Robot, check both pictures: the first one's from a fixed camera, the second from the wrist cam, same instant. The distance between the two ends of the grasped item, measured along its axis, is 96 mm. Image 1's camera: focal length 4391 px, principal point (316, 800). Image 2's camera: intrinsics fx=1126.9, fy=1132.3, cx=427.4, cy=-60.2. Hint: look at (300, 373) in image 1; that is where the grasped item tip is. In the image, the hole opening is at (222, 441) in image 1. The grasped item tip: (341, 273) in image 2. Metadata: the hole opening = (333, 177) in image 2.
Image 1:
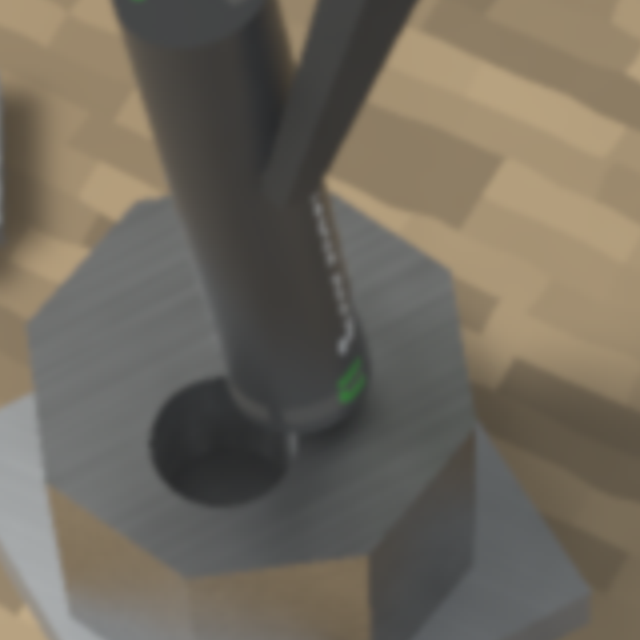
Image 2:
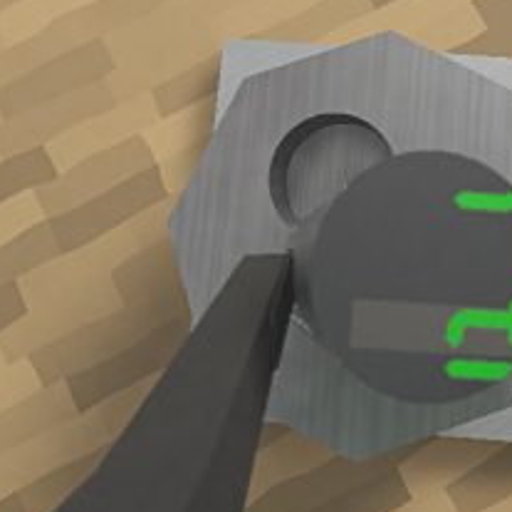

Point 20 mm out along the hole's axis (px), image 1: (216, 381)
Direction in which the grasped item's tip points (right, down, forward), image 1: [0.16, 0.48, 0.86]
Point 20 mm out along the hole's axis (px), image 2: (322, 173)
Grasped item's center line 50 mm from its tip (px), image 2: (374, 273)
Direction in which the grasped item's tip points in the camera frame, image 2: [-0.16, 0.28, 0.95]
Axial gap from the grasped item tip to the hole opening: 2 mm
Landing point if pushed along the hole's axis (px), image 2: (342, 273)
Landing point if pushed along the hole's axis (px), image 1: (301, 379)
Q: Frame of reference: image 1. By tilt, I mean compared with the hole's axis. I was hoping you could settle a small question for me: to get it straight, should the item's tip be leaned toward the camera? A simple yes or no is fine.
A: No
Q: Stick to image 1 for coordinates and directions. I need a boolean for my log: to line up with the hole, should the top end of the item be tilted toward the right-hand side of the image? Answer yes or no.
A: yes
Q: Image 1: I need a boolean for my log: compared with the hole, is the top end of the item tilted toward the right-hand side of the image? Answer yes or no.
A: no
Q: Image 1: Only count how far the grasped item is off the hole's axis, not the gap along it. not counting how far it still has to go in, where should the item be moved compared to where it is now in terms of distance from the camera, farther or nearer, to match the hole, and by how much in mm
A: nearer, 10 mm
